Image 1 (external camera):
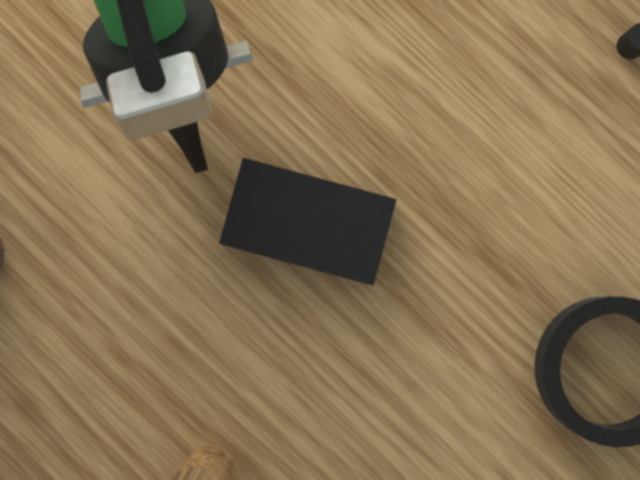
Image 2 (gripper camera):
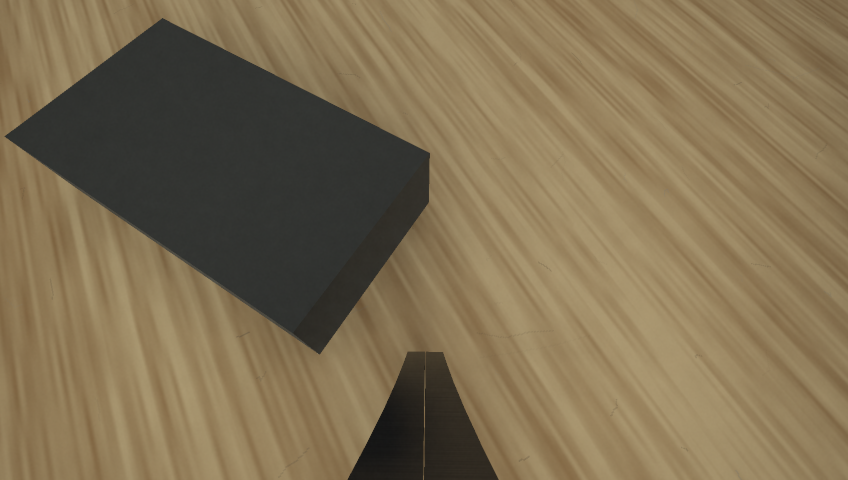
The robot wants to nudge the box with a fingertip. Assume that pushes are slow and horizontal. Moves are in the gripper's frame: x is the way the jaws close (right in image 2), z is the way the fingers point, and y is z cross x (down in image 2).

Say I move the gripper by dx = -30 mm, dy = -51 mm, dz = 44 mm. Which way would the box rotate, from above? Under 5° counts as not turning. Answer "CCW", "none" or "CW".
CCW

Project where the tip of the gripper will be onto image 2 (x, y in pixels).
(339, 162)
